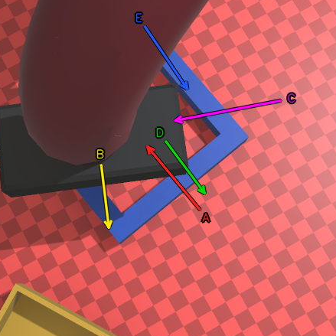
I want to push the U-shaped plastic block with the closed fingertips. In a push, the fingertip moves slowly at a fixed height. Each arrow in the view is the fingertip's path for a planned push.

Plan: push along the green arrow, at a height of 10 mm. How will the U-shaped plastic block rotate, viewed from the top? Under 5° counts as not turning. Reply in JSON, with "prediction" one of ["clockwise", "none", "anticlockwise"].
{"prediction": "clockwise"}
